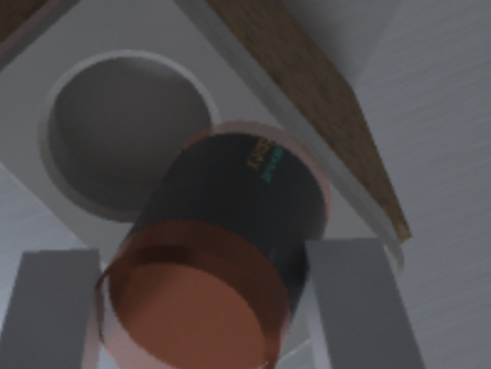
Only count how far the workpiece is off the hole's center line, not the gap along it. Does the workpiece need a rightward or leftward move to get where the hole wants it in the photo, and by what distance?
Leftward, 23.9 mm
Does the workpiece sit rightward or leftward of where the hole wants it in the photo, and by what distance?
Rightward, 23.9 mm
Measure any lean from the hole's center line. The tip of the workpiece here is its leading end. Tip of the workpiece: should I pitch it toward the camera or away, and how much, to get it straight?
Away, 5°
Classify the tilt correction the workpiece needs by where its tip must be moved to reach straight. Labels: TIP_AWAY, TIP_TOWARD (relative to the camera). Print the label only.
TIP_AWAY
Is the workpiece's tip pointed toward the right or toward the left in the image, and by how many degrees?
Toward the right, 17°
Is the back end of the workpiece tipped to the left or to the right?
left
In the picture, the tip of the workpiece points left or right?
right
